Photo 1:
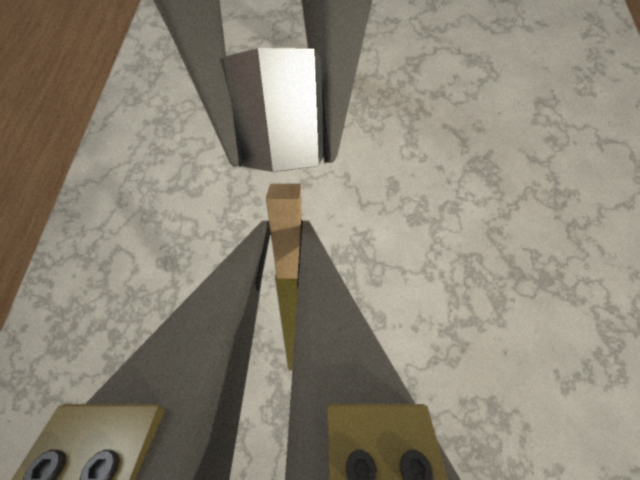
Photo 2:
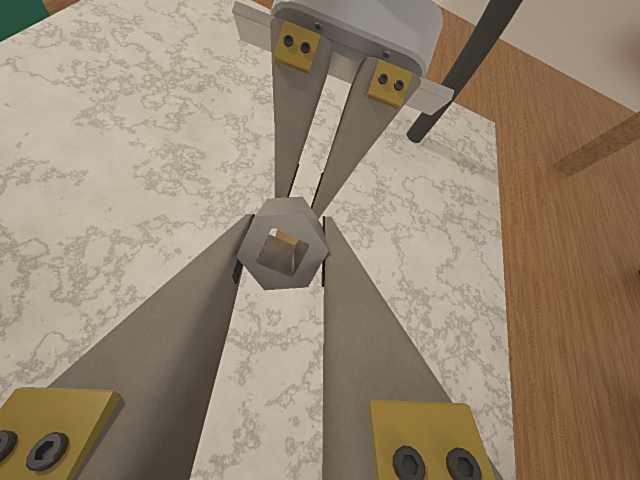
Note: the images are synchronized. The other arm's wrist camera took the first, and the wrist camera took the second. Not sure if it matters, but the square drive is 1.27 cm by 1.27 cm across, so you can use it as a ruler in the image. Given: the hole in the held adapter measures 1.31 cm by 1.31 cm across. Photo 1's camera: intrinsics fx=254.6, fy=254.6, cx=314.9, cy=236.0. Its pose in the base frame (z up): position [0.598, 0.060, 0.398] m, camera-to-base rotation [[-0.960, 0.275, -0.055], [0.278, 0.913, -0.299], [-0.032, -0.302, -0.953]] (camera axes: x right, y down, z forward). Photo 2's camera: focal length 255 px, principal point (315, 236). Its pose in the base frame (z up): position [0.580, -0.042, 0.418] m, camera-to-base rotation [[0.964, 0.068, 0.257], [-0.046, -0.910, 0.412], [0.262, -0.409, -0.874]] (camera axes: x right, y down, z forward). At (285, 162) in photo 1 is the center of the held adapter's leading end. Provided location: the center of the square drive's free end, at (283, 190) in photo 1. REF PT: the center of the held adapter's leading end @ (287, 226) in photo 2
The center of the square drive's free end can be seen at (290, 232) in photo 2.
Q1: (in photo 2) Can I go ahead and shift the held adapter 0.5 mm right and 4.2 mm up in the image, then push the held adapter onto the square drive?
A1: No. That move goes the wrong way. Tilt the held adapter's tail end 11° up in the image, pivoting on its leading end. Roll it 8° counterclockwise, as seen from its tail end. Move the held adapter 0.5 mm right and 4.2 mm down in the image. Then guide it straight on.
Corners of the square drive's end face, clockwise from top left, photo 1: (270, 183), (300, 183), (299, 198), (265, 198)
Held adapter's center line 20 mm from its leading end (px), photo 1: (278, 97)
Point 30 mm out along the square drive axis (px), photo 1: (276, 106)
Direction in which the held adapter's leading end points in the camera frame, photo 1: [0.05, 0.89, 0.46]
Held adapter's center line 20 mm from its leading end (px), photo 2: (284, 242)
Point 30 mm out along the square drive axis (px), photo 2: (287, 242)
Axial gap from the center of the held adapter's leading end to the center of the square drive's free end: 13.1 mm
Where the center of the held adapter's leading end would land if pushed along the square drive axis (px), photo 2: (289, 224)
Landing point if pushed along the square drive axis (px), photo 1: (287, 195)
